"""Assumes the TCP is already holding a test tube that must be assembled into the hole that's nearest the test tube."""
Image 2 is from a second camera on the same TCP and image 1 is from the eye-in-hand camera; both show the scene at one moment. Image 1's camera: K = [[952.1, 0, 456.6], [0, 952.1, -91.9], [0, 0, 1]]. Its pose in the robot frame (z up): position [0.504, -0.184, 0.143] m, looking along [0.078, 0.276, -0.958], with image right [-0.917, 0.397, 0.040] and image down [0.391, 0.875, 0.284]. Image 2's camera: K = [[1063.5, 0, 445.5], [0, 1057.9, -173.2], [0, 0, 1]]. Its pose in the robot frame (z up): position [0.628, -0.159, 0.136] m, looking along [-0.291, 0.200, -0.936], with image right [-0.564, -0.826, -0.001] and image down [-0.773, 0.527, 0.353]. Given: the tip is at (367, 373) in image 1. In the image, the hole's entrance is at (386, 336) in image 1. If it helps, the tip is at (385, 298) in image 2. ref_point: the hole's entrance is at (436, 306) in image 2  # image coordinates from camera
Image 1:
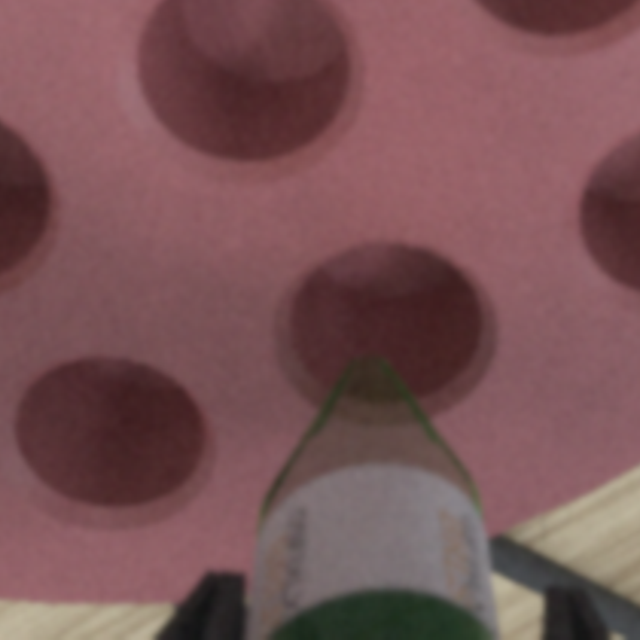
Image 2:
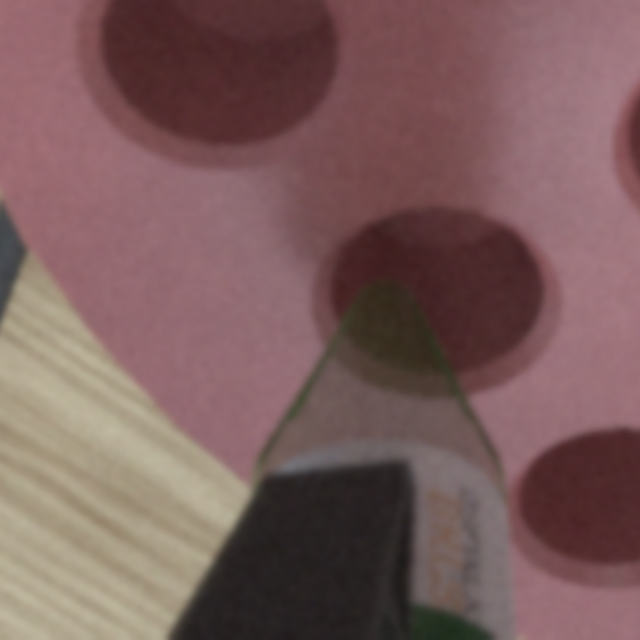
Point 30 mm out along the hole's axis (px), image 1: (377, 538)
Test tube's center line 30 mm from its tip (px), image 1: (372, 580)
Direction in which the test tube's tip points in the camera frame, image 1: [-0.11, -0.27, 0.96]
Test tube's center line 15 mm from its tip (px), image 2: (381, 411)
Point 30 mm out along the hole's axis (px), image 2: (433, 549)
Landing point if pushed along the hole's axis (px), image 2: (385, 296)
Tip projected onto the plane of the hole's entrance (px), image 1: (367, 371)
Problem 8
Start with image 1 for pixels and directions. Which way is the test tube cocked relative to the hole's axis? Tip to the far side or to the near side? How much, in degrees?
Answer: Far side, 0.9°
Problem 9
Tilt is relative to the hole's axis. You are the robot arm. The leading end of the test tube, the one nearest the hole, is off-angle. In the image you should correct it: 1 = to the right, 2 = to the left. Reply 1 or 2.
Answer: 1
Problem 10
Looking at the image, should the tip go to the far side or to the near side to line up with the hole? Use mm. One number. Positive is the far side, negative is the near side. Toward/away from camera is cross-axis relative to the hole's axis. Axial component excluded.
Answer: -5.9
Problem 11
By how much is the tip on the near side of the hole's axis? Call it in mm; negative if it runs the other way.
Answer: -5.9
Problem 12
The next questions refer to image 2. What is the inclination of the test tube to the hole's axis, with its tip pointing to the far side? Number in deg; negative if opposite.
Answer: -3.5
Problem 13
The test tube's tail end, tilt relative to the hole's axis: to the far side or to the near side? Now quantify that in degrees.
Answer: Far side, 3.5°
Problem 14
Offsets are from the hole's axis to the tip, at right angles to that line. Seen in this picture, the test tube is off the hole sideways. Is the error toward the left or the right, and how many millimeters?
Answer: Toward the left, 6.2 mm
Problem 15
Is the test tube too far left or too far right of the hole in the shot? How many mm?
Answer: Left, 6.2 mm
